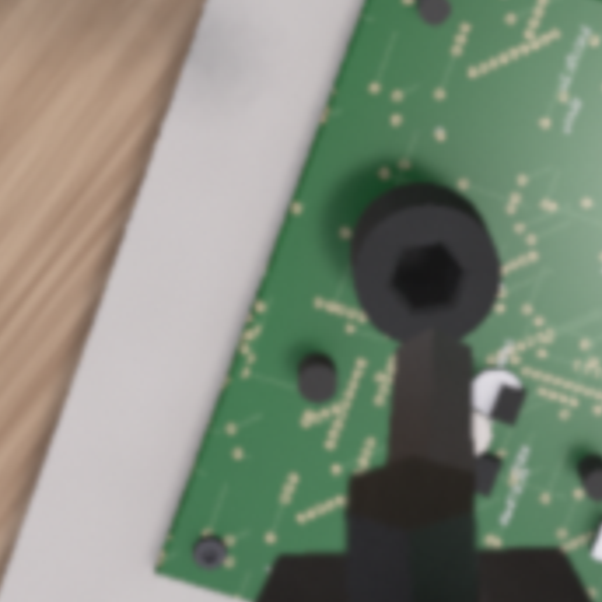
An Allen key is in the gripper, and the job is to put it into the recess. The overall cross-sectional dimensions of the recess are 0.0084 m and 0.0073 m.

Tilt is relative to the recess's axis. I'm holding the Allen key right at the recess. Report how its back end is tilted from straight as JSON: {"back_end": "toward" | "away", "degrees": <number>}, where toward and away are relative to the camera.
{"back_end": "away", "degrees": 3}

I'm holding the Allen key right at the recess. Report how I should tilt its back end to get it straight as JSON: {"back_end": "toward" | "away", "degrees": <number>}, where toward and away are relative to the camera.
{"back_end": "toward", "degrees": 3}

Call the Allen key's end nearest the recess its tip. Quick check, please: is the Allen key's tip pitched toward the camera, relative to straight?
Yes

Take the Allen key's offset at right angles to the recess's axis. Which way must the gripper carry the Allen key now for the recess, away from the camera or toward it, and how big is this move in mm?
Away from the camera, 7 mm.

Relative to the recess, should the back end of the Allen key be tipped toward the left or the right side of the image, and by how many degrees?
Toward the right side, 7 degrees

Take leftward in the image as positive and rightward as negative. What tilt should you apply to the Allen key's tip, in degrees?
7°

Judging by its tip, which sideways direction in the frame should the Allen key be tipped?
Left

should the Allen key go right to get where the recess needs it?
yes

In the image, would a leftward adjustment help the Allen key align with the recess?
No

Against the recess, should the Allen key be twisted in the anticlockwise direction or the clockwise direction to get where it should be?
clockwise

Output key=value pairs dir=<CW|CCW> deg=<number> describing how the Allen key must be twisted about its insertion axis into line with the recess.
dir=CW deg=22

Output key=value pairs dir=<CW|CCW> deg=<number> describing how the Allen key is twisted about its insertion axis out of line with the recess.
dir=CCW deg=22
